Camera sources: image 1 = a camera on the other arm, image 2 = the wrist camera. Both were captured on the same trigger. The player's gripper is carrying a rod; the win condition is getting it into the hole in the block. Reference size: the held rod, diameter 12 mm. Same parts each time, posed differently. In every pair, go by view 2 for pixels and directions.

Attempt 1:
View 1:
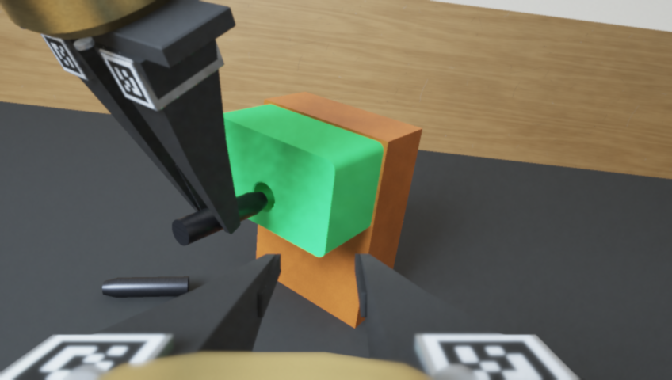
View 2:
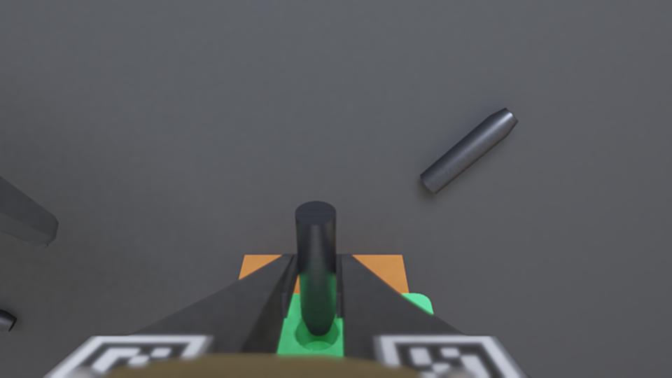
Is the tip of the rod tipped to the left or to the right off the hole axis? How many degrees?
0°
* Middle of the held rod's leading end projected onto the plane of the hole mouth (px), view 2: [318, 326]

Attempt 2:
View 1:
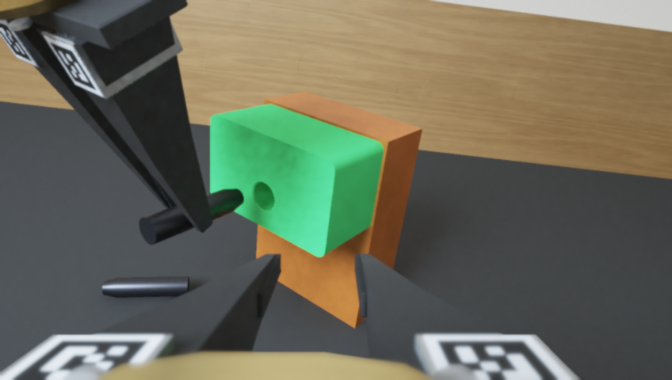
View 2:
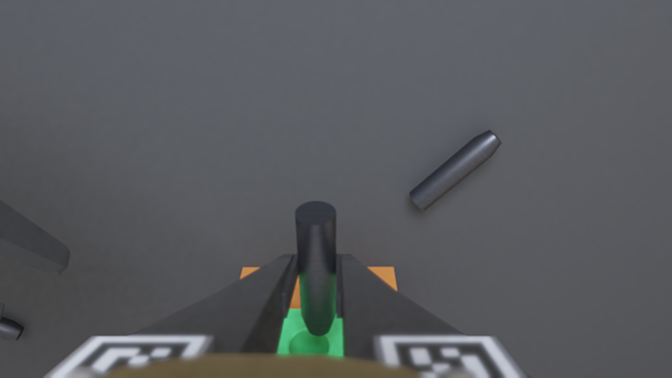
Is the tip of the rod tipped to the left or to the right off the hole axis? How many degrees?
0°
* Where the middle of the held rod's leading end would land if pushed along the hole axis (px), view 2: [319, 351]
